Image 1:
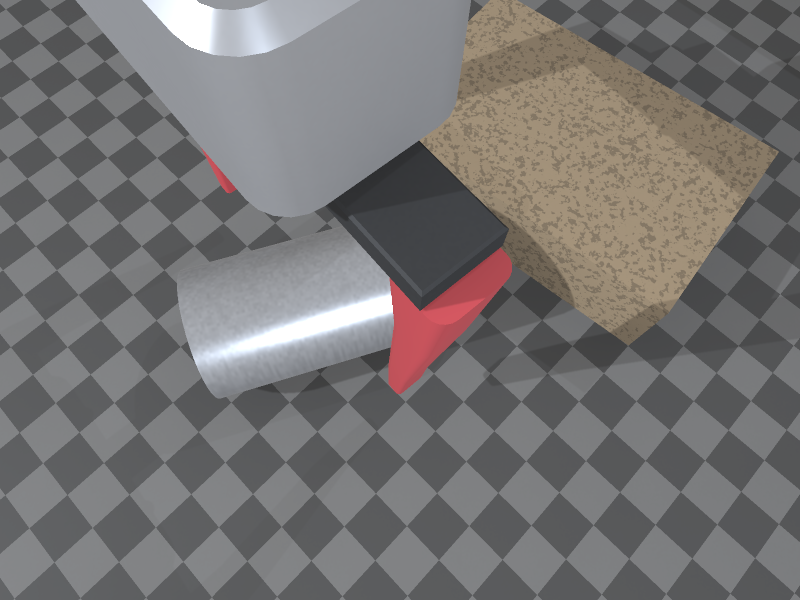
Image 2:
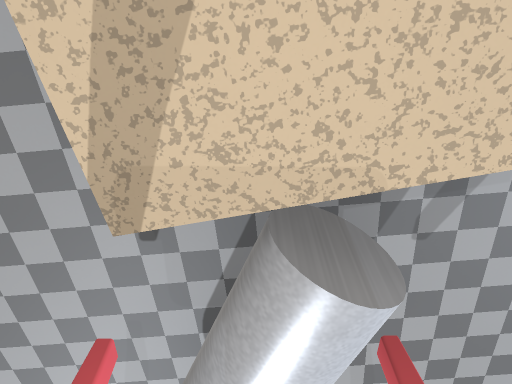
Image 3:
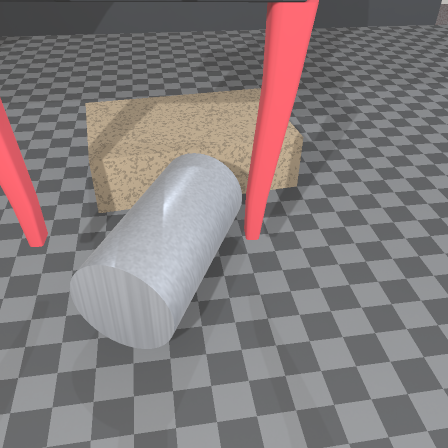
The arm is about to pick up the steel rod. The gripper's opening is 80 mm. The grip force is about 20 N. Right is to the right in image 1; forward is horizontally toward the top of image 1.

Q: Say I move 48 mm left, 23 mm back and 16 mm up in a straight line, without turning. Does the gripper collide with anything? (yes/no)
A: no
